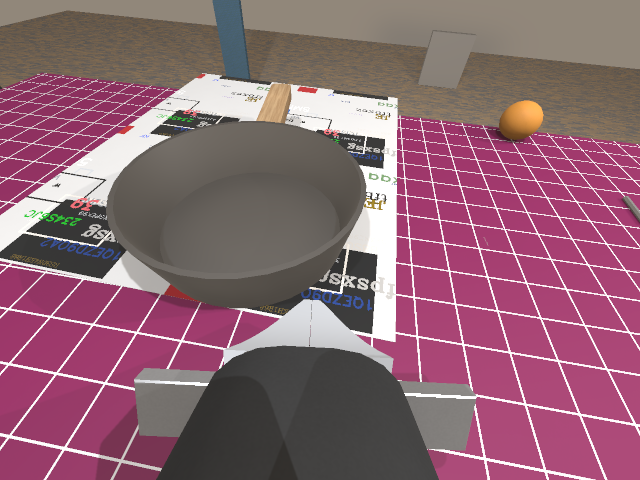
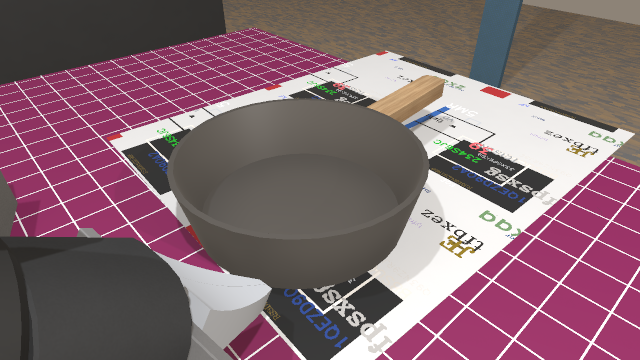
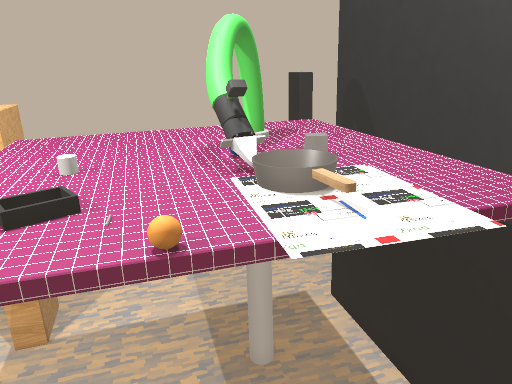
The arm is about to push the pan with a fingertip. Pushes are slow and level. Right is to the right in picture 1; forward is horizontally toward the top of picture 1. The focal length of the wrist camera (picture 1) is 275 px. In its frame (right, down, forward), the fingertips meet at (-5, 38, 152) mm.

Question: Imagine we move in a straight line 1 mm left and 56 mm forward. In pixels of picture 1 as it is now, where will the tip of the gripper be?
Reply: (312, 234)

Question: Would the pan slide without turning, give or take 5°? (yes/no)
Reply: no
